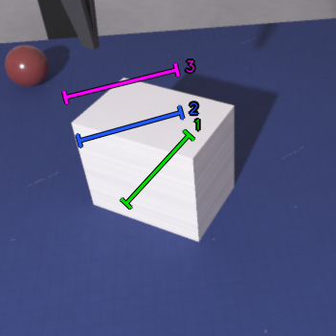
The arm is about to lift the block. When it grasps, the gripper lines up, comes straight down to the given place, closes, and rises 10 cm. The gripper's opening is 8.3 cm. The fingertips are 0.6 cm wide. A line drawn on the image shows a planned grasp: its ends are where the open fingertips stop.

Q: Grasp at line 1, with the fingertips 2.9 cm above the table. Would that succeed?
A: Yes.
